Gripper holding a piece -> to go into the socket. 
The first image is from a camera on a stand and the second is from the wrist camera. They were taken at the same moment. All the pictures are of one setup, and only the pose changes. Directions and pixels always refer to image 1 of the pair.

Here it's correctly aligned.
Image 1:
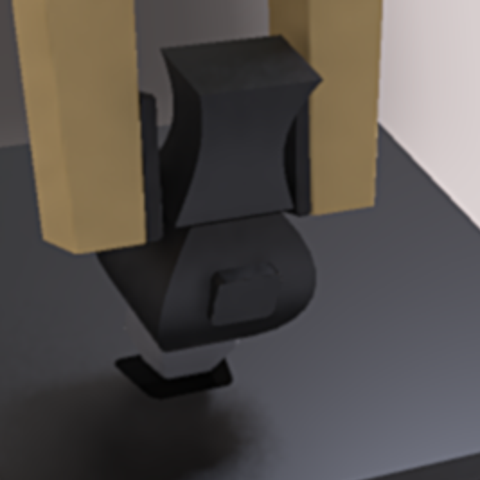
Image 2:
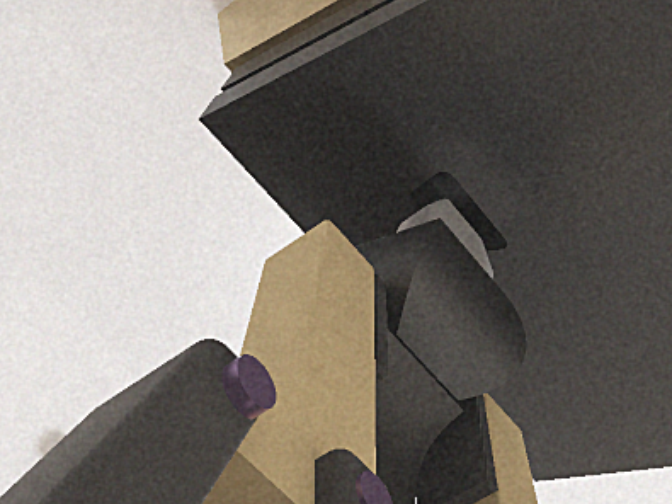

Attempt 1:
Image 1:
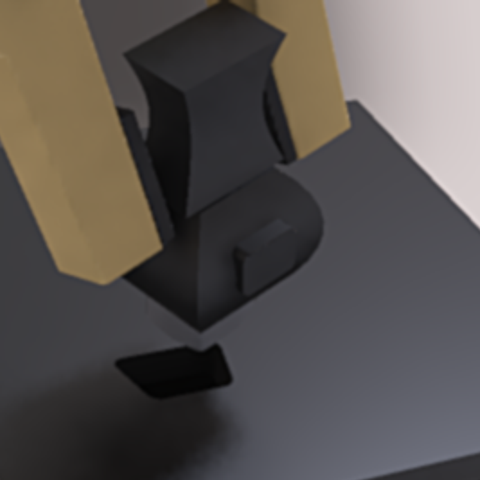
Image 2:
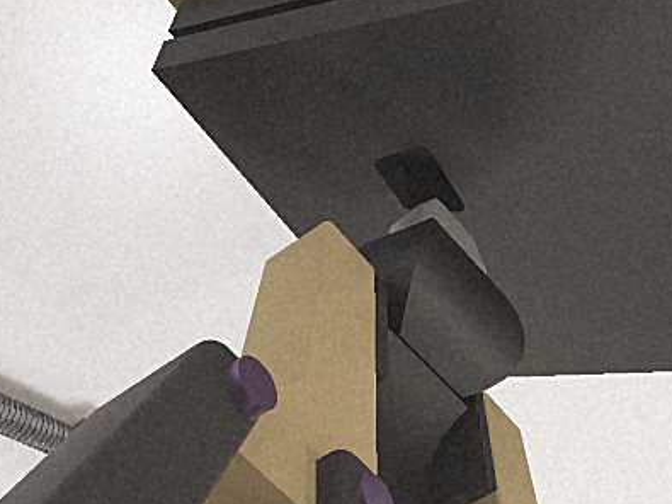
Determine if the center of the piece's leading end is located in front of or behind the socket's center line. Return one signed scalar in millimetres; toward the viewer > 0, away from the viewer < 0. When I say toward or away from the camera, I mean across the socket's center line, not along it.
-4.6
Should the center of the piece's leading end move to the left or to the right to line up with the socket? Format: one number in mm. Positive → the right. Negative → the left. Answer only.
-2.5
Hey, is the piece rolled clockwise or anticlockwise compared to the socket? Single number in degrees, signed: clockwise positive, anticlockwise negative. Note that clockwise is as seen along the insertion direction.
-16
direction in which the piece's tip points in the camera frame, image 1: [0.02, 0.70, 0.72]

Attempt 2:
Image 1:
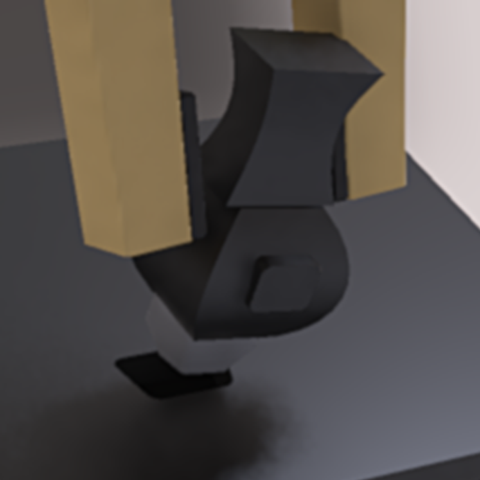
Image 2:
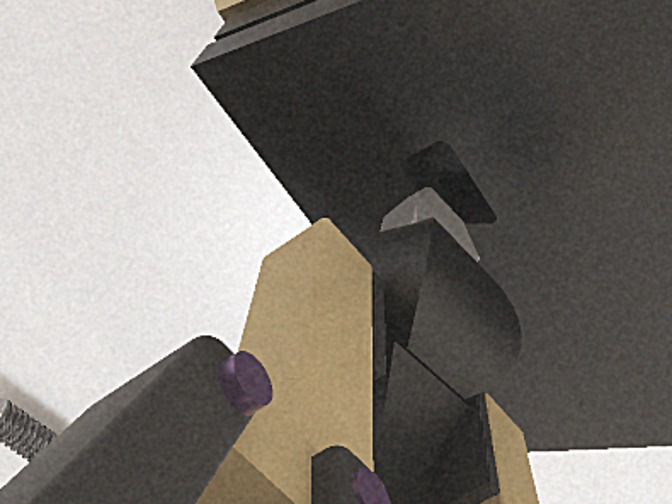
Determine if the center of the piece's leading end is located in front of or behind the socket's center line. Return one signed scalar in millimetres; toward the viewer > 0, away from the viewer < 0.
+0.9
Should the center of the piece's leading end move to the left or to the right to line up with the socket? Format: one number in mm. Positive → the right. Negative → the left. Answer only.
-1.9
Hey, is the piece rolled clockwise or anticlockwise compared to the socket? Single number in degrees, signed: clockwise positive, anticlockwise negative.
-2
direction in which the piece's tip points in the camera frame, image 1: [-0.28, 0.80, 0.54]

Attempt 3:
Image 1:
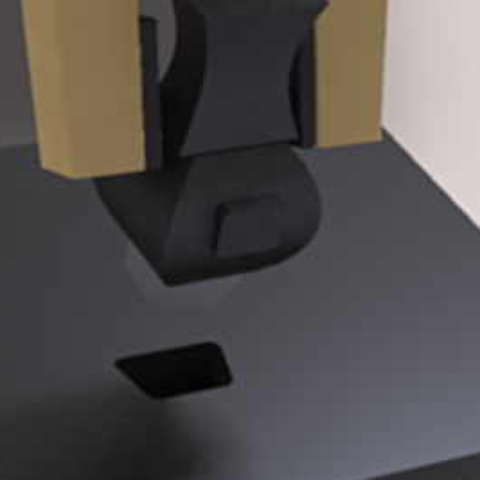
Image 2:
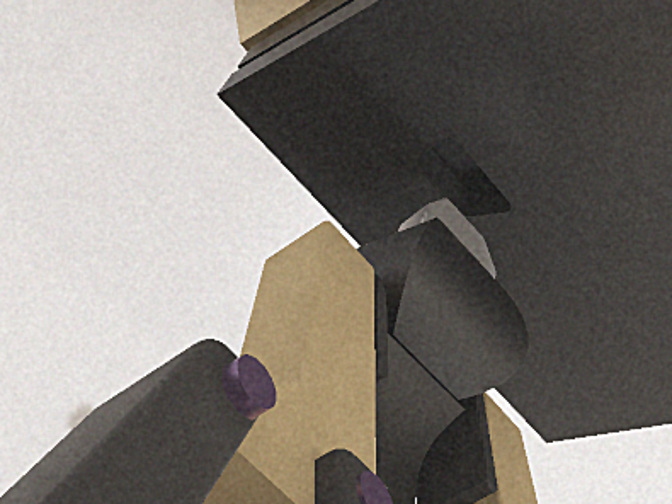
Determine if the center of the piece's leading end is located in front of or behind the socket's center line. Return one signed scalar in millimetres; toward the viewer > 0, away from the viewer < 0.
-1.9
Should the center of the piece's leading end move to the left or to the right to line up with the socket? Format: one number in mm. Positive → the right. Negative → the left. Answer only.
+1.4
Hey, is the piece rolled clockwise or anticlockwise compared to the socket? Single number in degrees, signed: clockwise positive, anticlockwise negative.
-1
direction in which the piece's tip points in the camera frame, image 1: [-0.15, 0.74, 0.65]
